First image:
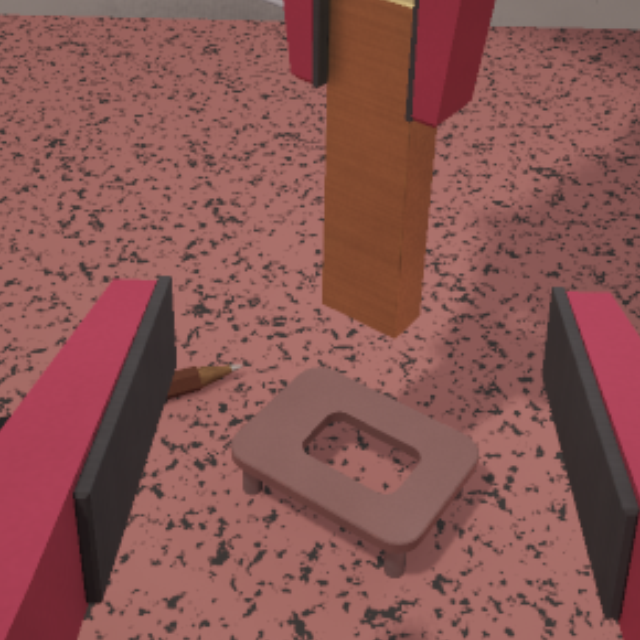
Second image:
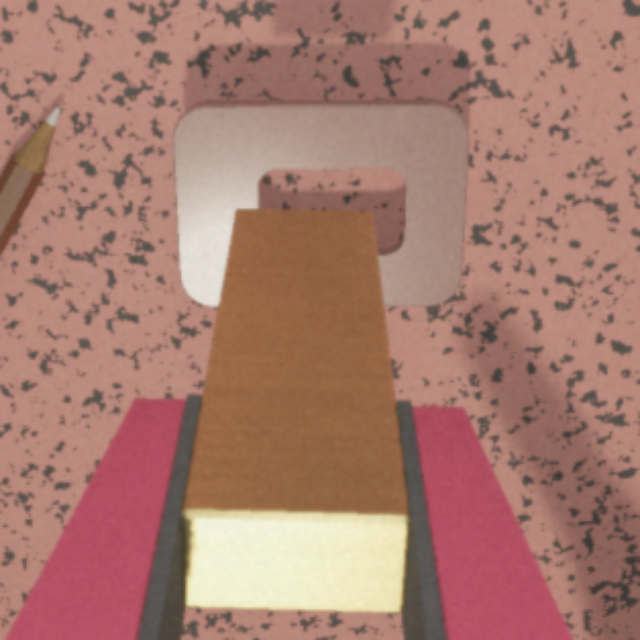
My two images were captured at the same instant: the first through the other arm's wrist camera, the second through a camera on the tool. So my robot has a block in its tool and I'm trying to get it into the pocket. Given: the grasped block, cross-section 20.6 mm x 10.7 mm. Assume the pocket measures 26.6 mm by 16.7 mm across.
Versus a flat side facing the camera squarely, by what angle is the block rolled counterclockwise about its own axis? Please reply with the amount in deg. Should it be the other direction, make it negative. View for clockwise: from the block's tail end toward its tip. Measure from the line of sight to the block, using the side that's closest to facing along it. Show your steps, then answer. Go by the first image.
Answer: Across its tip, its midline runs from [336, 294] to [406, 327]
Square to the camera, that would run from [328, 308] to [413, 313]
So it's rolled about 33° clockwise
Answer: -33
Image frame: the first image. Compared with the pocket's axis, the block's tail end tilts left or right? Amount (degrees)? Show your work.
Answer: Tip at [370, 310]
50 mm back along its center line: [381, 118]
If it were straight, that would be at [381, 118]
The difference has a component of 0.0 px left
At about 4.94 px/mm, that's 0.0 / 4.94 = 0.0 mm
Its tail end leans asin(0.0 / 50) = 0° that way
Answer: 0 degrees
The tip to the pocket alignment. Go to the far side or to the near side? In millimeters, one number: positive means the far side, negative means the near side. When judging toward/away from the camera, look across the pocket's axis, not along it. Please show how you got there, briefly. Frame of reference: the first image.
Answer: The first image: tip at [370, 310], pocket at [361, 451]
The second image: tip at [303, 242], pocket at [331, 212]
Let g be the gap along the axis, d the offset away from the first image's camera, and s the offset to the right in the first image
s ≈ 0.3 mm
In the first image it looks 31.3 mm out along the axis: 0.68 g + 0.73 d = 31.3
In the second image it looks 4.3 mm out along the axis: 0.35 g - 0.82 d - 0.45 s = 4.3
Solving: g = 35.5 mm, d = 9.8 mm
Answer: -9.8
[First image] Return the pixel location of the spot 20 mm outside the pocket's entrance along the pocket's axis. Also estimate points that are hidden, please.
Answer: [364, 389]
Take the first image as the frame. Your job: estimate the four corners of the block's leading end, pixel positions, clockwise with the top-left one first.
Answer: [323, 304], [348, 284], [417, 317], [394, 339]
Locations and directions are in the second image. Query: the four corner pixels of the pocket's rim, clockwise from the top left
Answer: [257, 168], [406, 167], [404, 255], [259, 255]
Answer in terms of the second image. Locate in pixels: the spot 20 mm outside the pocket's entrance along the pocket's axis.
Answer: [333, 255]
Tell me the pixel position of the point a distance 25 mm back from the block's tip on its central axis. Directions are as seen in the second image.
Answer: [301, 313]
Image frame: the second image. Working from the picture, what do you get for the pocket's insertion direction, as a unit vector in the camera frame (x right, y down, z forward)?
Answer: [0.02, -0.42, 0.91]
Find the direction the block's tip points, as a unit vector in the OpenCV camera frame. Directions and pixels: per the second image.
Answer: [0.02, -0.42, 0.91]
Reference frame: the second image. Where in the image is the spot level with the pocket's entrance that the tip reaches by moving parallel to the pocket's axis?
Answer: [305, 167]
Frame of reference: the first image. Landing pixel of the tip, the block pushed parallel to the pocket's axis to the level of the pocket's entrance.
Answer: [364, 421]
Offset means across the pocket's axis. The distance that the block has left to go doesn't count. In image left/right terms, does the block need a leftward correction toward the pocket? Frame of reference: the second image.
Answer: No
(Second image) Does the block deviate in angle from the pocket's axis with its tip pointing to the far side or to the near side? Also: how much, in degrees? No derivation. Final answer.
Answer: 0 degrees
